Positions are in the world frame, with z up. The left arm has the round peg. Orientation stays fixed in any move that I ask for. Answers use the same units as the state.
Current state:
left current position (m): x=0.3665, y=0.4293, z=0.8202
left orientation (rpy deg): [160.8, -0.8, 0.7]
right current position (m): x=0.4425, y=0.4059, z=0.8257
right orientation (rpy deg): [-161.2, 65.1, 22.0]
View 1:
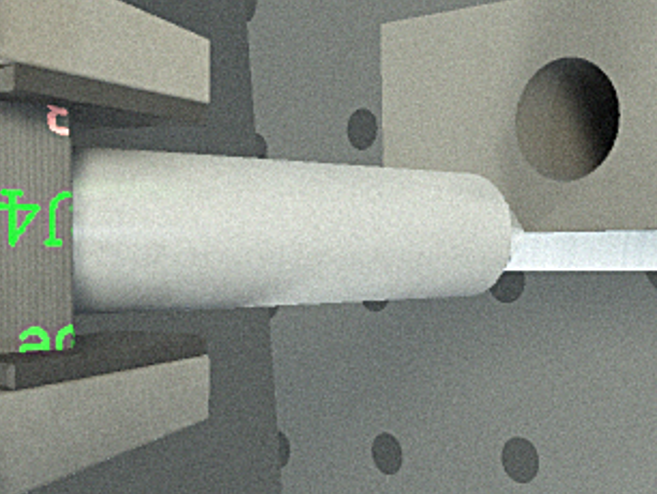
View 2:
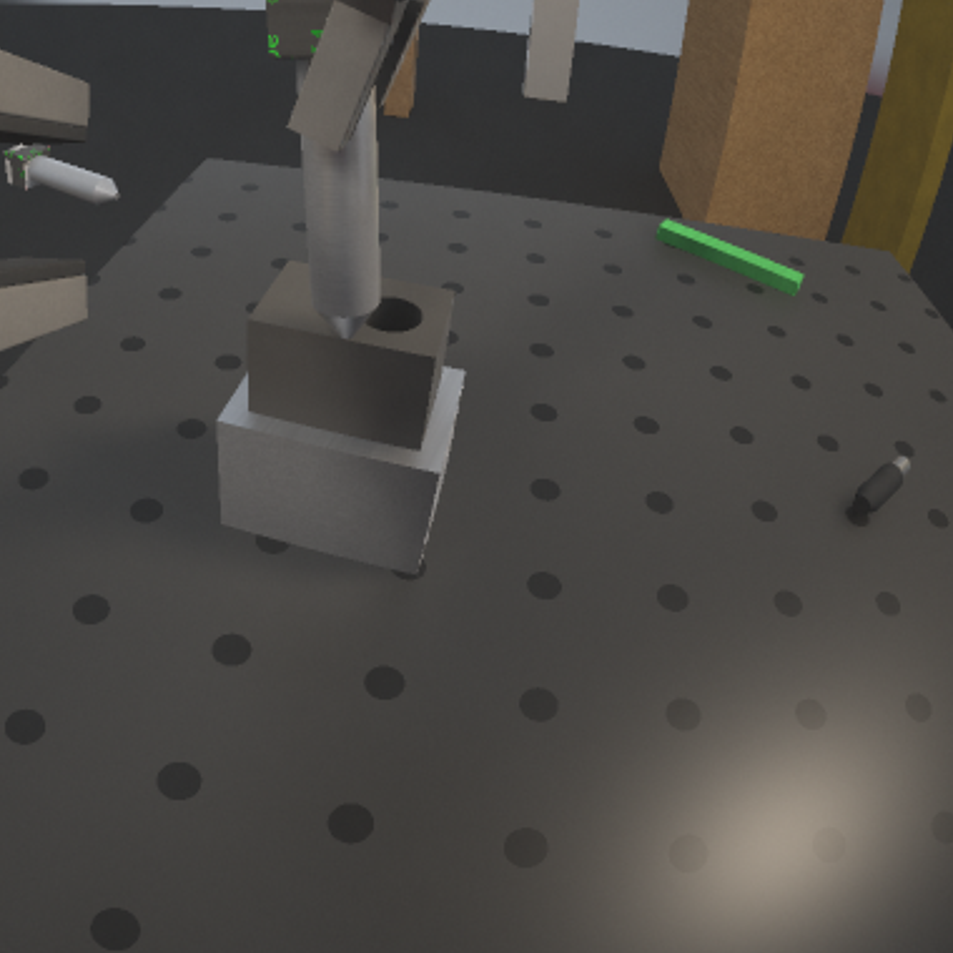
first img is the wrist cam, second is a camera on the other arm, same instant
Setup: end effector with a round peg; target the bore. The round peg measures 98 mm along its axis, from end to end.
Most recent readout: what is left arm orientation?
[160.8, -0.8, 0.7]
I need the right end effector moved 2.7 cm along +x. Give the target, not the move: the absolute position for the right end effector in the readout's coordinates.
x=0.4695, y=0.4059, z=0.8257
